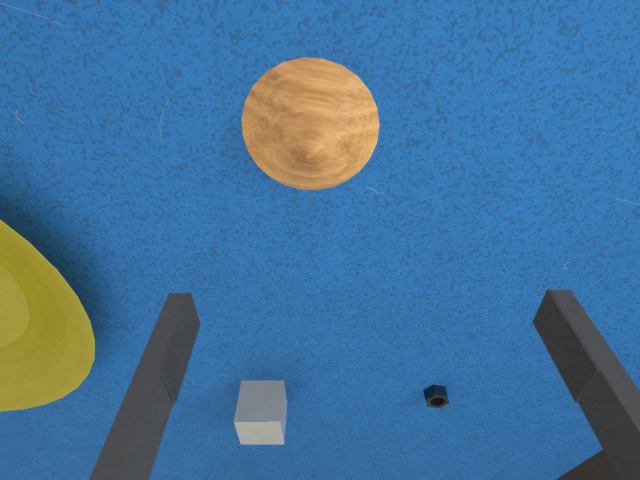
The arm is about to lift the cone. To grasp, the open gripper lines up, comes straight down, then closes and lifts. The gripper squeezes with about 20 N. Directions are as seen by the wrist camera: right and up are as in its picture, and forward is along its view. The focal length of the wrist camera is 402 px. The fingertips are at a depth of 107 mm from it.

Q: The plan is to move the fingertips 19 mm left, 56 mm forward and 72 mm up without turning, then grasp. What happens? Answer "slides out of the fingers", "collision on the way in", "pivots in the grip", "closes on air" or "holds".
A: slides out of the fingers

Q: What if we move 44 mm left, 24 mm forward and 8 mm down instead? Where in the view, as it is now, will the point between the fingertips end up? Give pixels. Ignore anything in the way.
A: (222, 318)

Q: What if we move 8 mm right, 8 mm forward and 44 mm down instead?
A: (392, 457)
